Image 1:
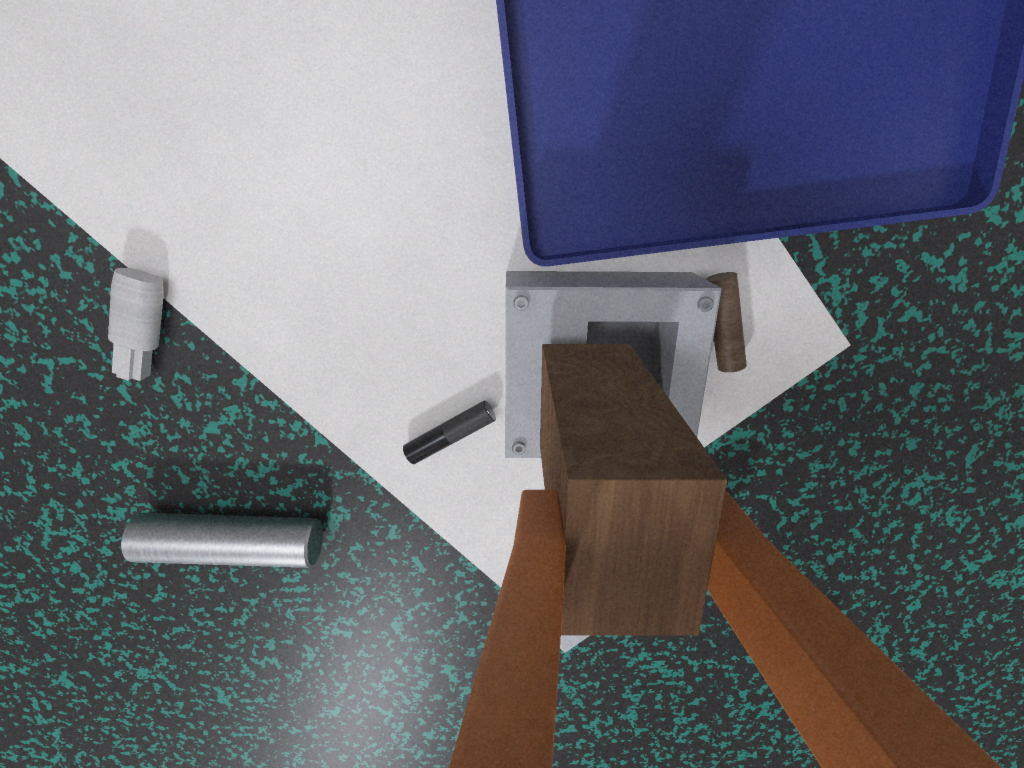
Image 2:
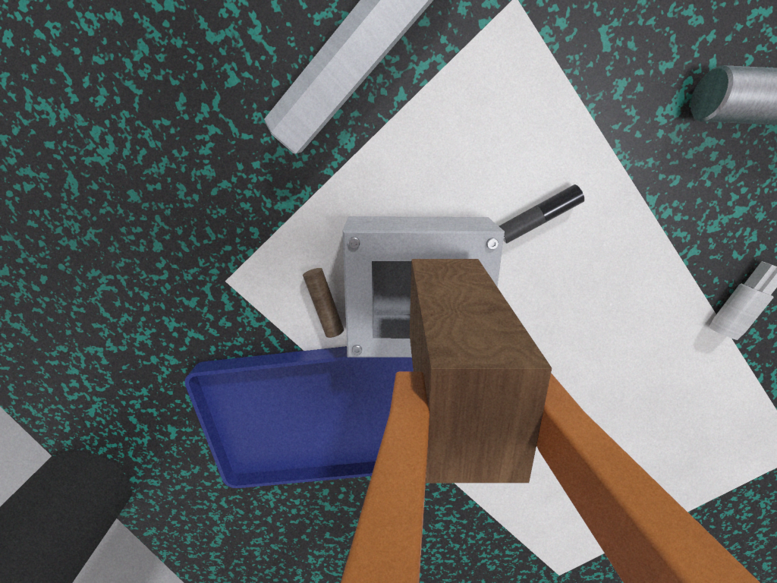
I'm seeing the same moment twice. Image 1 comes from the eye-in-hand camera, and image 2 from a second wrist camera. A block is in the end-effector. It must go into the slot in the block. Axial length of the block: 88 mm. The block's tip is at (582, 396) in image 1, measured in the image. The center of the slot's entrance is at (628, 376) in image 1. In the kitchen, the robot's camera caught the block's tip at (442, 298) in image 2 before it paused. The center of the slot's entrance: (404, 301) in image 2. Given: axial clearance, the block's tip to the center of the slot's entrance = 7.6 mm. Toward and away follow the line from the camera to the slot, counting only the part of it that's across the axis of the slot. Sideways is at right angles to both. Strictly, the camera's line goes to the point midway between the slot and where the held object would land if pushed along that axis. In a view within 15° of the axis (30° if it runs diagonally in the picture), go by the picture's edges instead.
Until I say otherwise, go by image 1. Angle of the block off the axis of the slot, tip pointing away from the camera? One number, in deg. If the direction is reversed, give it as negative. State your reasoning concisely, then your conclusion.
Tip at (582, 396)
50 mm back along its center line: (606, 468)
If it were straight, that would be at (606, 469)
The difference has a component of 1.2 px nearer to the camera
At about 3.13 px/mm, that's 1.2 / 3.13 = 0.4 mm
Its tail end leans asin(0.4 / 50) = 0° that way
So: 0
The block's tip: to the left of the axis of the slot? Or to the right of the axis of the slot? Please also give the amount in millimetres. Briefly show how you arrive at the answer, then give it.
Tip at (582, 396), slot at (628, 376)
Gap along the axis ≈ 7.6 mm
Pushed straight in, it lands at (580, 388)
Its miss has a component of 48.6 px to the left
Scale that way ≈ 2.69 px/mm
Offset = 48.6 / 2.69 = 18.1 mm
So: left, 18.1 mm
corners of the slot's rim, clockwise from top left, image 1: (587, 321), (679, 321), (664, 427), (581, 426)
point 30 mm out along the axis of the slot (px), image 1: (647, 410)
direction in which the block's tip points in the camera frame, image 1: [0.00, -0.37, 0.93]
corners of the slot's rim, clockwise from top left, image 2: (371, 261), (439, 261), (435, 338), (372, 338)
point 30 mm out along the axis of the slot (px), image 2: (407, 329)
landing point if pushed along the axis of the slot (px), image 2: (440, 292)
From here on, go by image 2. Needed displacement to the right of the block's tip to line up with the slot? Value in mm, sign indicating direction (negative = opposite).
-18.3
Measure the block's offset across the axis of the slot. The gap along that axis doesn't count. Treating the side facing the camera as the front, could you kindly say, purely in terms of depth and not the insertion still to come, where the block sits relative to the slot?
In front of it
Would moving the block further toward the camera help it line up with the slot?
No
